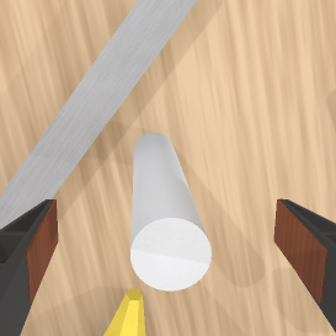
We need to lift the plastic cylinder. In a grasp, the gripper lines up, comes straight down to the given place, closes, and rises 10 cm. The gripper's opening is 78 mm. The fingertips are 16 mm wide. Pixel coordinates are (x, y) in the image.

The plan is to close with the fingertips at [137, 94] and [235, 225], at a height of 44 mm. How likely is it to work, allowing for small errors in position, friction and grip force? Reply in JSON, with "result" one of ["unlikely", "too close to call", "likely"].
{"result": "too close to call"}
